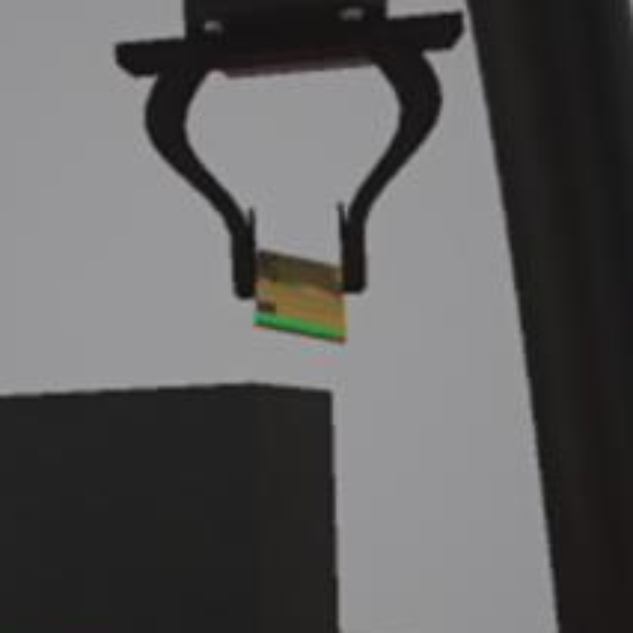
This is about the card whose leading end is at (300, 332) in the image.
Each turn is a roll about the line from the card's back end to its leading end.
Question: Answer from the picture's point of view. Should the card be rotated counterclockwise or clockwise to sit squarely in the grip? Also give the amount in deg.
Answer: Counterclockwise, 18°
